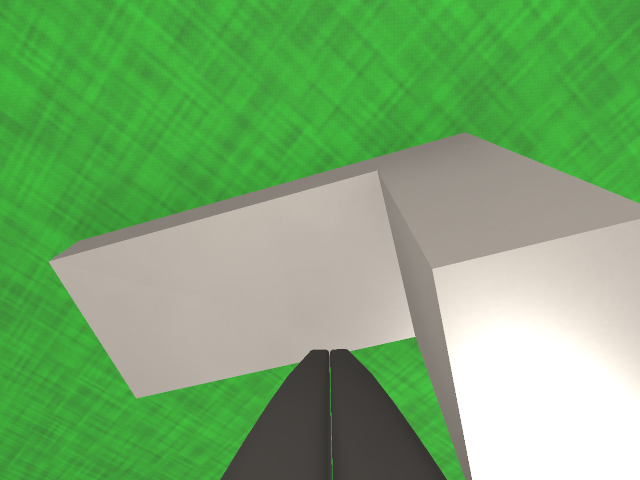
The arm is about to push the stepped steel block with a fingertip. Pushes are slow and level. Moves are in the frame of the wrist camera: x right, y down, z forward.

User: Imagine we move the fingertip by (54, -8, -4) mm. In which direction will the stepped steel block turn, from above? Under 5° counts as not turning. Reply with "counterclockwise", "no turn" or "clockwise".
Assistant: counterclockwise
